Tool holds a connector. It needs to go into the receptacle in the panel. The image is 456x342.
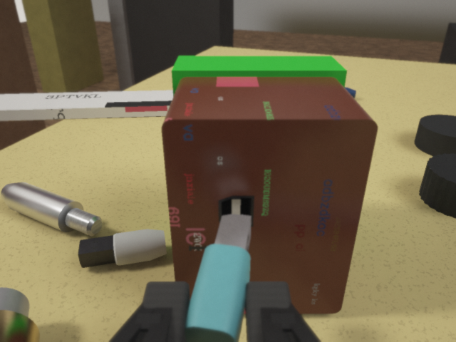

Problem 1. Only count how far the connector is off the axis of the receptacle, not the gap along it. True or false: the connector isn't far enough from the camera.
False

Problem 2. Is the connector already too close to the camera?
No

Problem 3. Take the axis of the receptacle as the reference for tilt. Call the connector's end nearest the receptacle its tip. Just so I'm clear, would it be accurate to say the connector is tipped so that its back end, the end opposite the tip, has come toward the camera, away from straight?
No

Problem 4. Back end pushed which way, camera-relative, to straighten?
Toward the camera.

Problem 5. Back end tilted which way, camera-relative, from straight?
Away from the camera.

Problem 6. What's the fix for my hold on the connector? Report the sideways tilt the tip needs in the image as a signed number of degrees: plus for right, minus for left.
-11°

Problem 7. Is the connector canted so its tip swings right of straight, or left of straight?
Right
